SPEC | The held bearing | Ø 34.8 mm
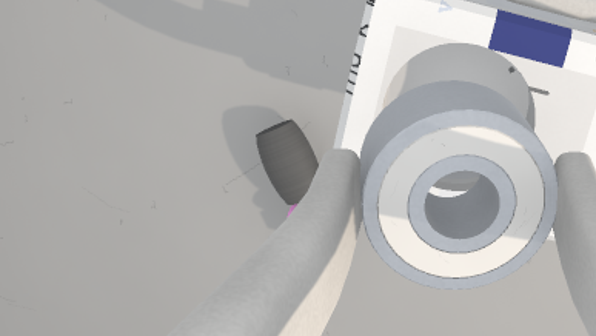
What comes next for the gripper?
Swing the held bearing's back end 8.6° to the left and 3.8° toward the viewer, pivoting on its leading end. Shift the held bearing 0.0017 m to the right and 0.0023 m toward the viewer. Then push it straight in.
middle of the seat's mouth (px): (458, 118)
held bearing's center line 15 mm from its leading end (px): (460, 199)
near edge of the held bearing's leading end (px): (452, 80)
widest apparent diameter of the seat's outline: 154 px
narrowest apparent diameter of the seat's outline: 147 px
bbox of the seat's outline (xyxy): [382, 43, 534, 190]
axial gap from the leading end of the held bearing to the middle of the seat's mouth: 0.0263 m
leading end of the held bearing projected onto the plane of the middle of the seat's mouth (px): (450, 128)
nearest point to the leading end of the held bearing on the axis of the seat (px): (458, 155)
